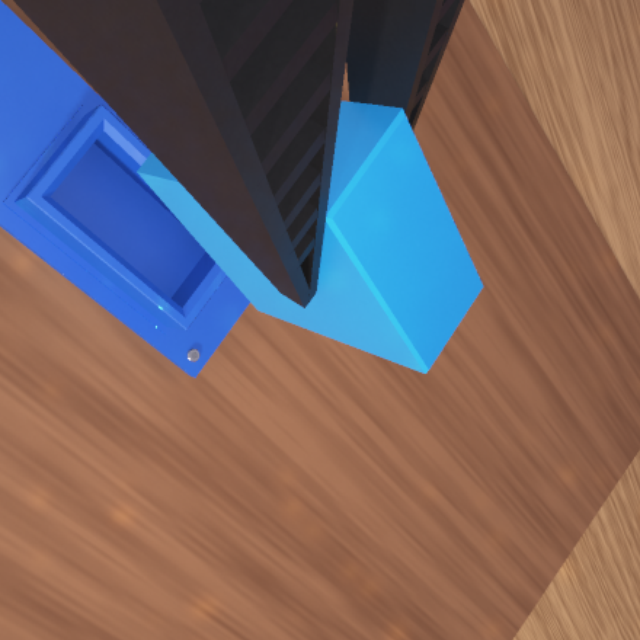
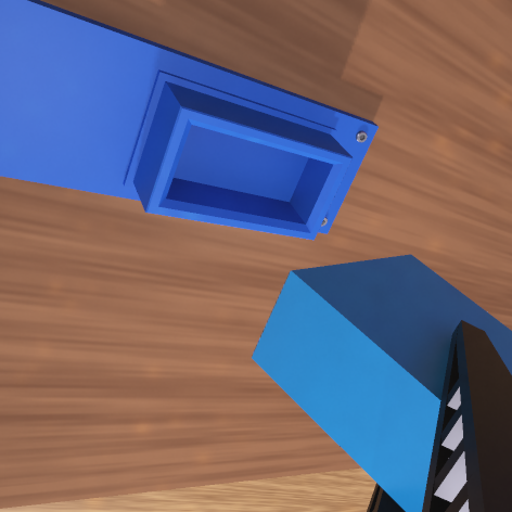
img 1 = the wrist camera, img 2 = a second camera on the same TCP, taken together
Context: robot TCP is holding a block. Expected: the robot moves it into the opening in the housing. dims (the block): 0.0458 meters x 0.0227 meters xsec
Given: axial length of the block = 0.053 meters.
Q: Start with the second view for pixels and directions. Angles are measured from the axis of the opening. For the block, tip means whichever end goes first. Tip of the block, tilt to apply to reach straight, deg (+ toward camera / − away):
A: -15°

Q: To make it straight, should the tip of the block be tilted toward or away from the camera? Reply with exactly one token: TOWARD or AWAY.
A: AWAY

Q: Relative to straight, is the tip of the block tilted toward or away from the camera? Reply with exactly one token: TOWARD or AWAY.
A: TOWARD

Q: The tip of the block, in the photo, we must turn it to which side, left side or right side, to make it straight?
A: right

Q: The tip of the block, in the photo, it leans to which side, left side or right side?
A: left

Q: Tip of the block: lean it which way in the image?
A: Right
